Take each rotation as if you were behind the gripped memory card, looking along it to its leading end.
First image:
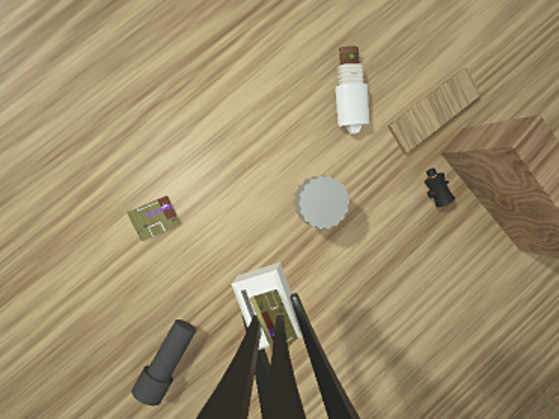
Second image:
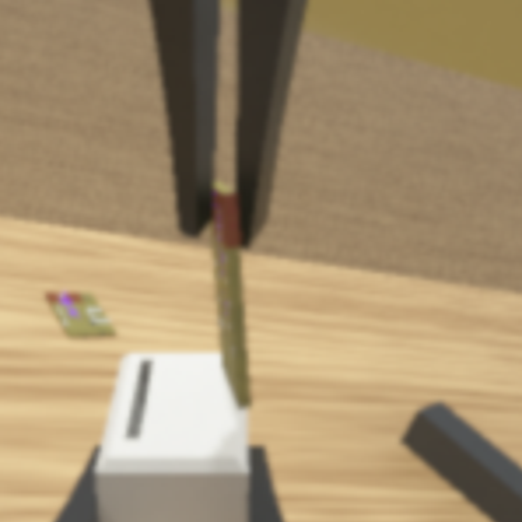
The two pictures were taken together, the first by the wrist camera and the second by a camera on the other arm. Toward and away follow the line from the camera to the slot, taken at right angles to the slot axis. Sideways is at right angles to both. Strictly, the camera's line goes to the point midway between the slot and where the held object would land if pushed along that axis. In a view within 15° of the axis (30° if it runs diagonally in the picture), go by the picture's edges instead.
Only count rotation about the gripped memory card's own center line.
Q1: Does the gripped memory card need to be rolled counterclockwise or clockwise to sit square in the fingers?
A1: clockwise
